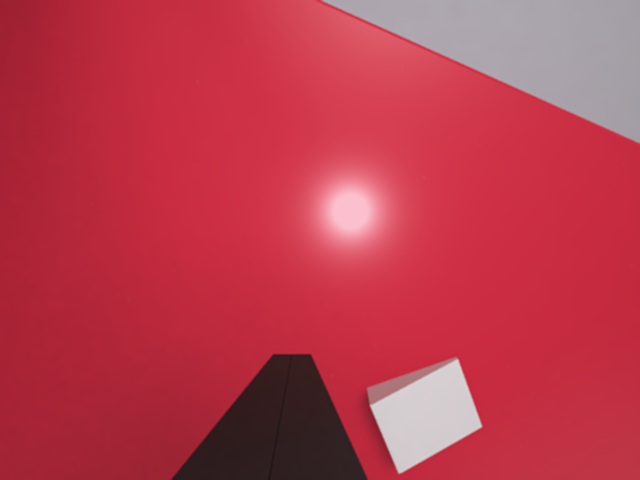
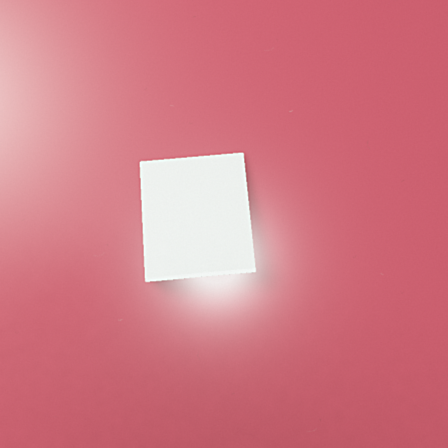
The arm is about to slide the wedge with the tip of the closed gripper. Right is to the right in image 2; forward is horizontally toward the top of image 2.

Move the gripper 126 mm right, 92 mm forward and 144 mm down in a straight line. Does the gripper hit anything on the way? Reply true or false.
false
